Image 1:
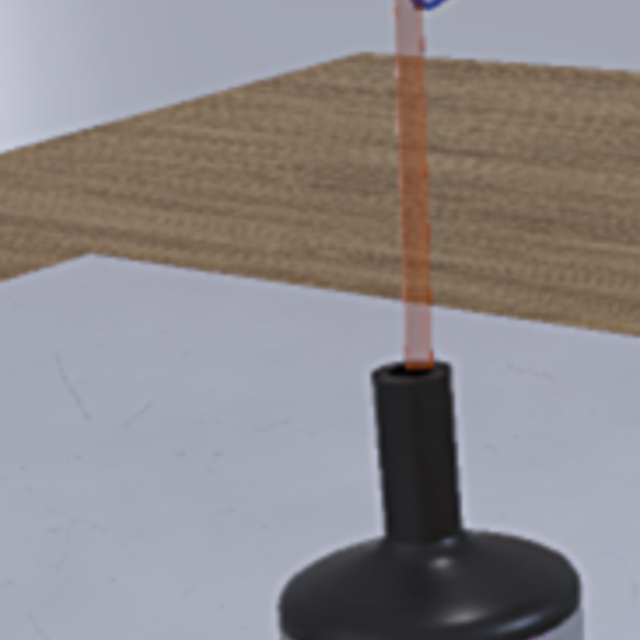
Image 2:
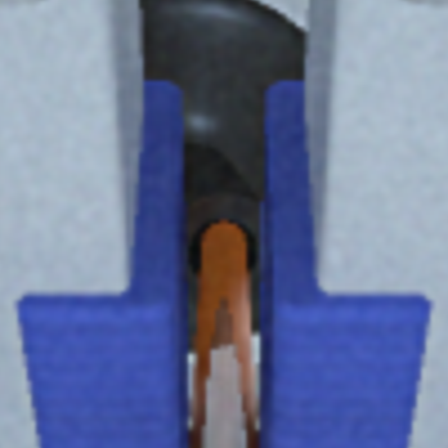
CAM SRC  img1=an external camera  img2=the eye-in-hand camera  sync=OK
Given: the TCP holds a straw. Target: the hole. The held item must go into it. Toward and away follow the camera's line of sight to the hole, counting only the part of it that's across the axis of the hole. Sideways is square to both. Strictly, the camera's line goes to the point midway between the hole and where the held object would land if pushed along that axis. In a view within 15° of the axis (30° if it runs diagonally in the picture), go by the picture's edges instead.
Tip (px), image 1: (419, 366)
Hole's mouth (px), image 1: (411, 370)
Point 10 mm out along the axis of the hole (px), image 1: (407, 317)
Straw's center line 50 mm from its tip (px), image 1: (410, 82)
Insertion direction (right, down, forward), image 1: [0.10, 0.87, 0.48]
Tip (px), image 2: (224, 243)
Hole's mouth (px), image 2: (223, 253)
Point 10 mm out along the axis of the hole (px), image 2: (236, 277)
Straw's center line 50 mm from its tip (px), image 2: (224, 366)
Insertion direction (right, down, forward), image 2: [-0.15, -0.44, 0.88]
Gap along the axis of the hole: 0.6 mm
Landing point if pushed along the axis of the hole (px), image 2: (223, 242)
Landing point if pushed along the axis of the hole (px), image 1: (419, 370)

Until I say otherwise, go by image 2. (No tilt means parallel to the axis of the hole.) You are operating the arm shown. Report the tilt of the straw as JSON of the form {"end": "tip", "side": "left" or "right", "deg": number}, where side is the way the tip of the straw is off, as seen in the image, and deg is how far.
{"end": "tip", "side": "right", "deg": 6}

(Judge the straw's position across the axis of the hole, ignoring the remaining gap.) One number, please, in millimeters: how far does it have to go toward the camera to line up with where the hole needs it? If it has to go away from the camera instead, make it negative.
-1.3 mm

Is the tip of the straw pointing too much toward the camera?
No

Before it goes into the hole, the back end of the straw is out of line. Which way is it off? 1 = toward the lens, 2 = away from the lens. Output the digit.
1

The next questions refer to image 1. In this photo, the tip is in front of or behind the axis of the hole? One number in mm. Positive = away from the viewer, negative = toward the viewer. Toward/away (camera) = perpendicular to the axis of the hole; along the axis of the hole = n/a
+0.1
